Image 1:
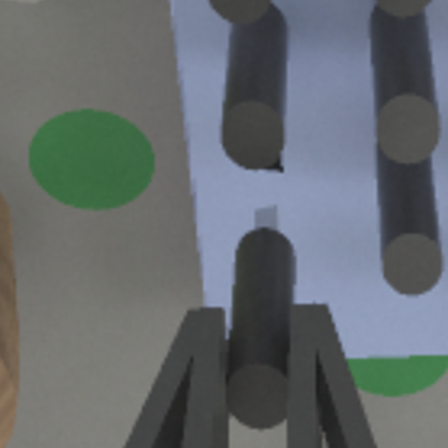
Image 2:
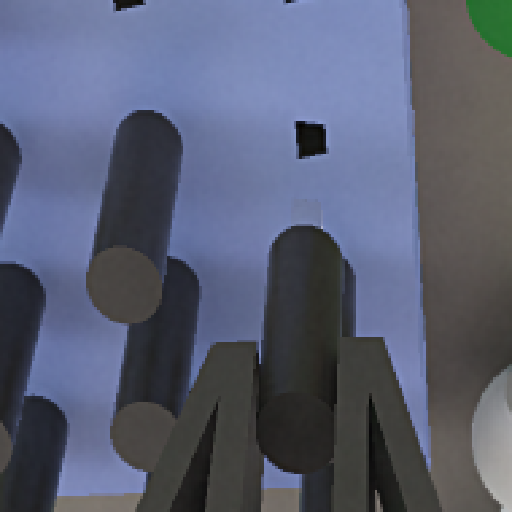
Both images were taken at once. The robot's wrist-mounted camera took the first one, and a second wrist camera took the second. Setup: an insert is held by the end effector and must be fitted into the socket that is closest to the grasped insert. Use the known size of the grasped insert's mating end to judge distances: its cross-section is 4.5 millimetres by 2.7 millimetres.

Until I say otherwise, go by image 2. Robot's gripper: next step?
It's lined up and straight, so guide it straight in.

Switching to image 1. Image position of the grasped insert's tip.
x=267, y=219

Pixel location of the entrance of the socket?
x=270, y=157

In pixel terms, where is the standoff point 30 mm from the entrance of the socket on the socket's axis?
x=262, y=330

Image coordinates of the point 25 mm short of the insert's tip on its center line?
x=260, y=379

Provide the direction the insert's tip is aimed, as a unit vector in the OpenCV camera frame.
[0.00, -0.45, 0.89]

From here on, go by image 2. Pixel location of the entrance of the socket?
x=311, y=139

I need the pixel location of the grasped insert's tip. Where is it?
x=307, y=215

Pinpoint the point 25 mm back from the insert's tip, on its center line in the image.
x=298, y=411

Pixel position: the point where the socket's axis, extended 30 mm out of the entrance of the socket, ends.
x=301, y=352

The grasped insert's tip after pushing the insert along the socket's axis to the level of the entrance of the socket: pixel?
x=311, y=139

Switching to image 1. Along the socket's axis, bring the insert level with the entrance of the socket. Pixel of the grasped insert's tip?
x=270, y=157

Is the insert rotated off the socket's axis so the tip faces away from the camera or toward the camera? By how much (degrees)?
0°

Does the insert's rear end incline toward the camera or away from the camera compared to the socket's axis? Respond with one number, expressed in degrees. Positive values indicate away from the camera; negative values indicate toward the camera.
0
